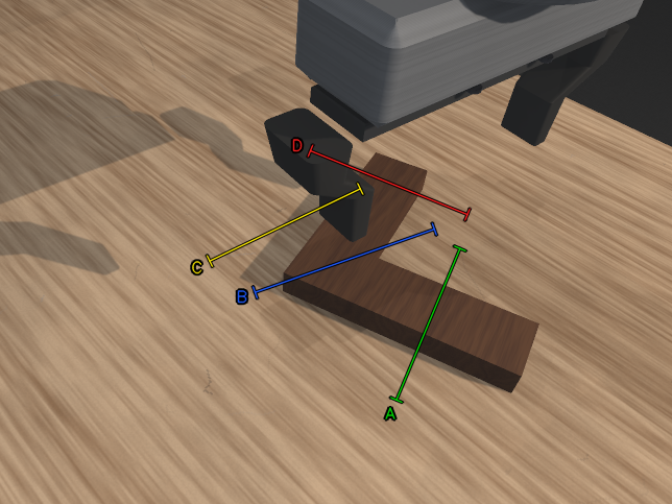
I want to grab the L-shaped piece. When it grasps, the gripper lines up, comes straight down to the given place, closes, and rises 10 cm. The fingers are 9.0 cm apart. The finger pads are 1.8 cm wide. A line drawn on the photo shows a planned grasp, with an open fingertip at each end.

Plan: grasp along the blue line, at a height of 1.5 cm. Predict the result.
The fingers miss it, and close on air.
